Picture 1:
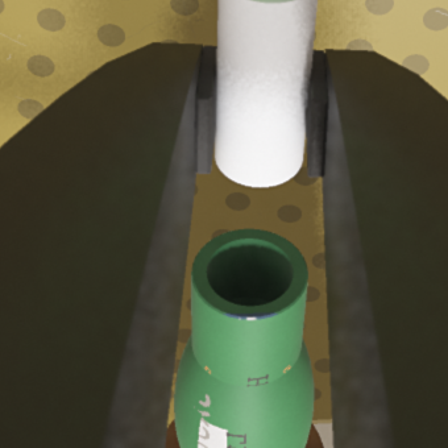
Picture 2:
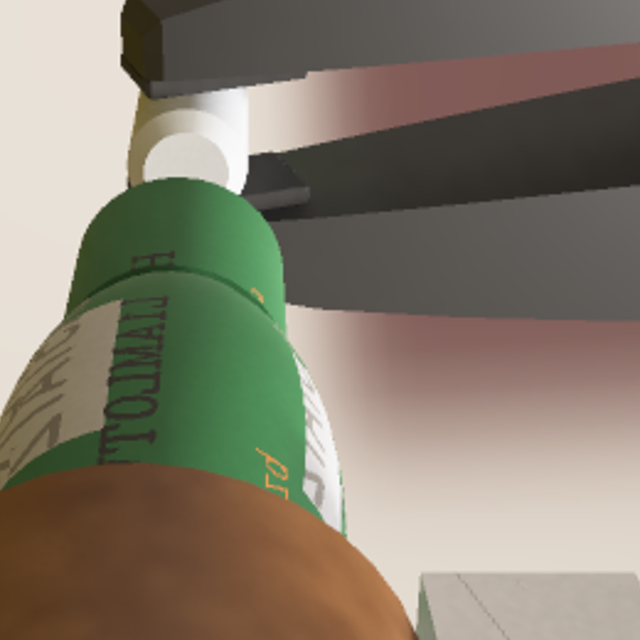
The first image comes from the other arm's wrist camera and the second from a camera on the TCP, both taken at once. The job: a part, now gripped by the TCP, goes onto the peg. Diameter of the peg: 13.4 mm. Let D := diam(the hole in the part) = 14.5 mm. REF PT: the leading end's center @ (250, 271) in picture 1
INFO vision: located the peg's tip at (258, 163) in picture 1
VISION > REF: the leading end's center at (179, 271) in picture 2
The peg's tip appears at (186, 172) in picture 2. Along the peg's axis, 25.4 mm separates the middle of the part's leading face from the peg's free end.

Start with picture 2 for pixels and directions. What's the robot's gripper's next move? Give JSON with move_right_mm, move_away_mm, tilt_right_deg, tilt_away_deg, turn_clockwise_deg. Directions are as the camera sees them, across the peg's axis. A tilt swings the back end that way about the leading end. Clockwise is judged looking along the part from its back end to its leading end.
{"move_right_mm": -0.2, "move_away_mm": 0.4, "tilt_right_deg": 0, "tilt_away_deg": 0, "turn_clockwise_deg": 0}
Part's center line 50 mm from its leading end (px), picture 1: (242, 437)
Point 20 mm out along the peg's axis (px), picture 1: (253, 249)
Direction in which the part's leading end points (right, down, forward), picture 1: [0.07, -0.74, -0.67]
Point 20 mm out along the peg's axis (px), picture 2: (179, 250)
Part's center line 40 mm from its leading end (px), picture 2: (159, 523)
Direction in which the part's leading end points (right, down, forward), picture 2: [0.06, -0.30, 0.95]
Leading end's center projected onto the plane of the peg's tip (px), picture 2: (188, 169)
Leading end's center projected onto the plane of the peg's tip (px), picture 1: (256, 164)

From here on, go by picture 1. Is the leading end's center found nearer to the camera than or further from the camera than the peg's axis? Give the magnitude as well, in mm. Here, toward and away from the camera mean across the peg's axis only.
Nearer, 0.2 mm
